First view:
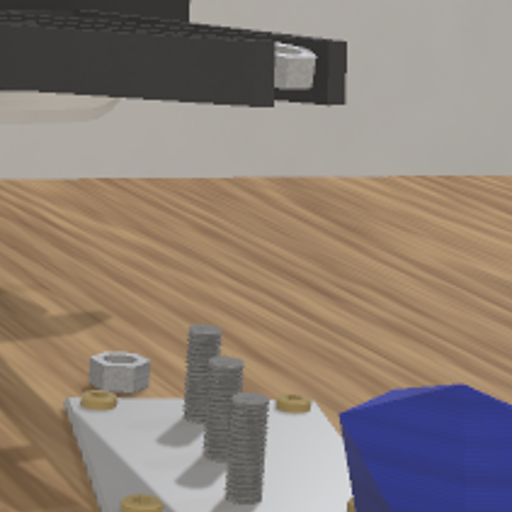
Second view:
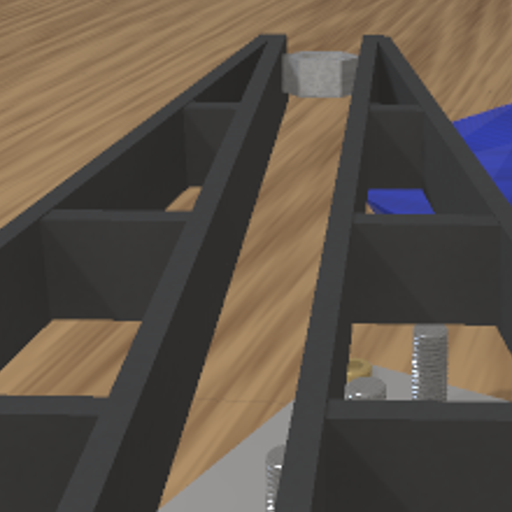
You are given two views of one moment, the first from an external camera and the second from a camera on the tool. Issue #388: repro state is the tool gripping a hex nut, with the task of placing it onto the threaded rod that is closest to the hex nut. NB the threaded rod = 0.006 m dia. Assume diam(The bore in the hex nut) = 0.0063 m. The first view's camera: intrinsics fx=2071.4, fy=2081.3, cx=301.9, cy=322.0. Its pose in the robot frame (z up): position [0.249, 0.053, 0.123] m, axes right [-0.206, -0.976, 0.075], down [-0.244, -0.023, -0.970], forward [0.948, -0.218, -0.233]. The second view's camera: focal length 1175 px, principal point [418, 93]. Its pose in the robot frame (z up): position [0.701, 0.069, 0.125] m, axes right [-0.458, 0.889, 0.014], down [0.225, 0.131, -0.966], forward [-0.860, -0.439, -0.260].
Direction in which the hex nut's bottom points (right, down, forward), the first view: [-0.14, 0.94, 0.31]
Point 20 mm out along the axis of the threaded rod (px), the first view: [234, 238]
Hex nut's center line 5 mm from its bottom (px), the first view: [282, 50]
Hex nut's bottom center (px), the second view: [321, 92]

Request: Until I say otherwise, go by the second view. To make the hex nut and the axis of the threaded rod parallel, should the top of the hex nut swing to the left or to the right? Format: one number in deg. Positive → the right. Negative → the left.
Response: -1
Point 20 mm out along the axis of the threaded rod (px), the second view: [367, 259]
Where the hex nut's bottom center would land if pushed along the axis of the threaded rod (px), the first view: [258, 357]
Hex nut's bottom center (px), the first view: [278, 81]

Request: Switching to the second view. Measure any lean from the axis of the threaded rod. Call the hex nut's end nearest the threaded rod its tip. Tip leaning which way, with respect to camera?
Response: Toward the camera.

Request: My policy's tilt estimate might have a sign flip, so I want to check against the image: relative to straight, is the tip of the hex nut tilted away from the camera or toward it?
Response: The tip is tilted toward the camera.
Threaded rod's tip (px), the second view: [366, 385]
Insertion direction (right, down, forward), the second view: [-0.01, 0.97, 0.26]
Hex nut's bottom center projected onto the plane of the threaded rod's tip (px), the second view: [323, 384]
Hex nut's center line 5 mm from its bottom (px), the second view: [321, 56]
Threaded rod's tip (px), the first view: [226, 360]

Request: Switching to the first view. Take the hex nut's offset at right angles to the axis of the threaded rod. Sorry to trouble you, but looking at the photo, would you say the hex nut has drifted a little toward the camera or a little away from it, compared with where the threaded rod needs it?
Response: away
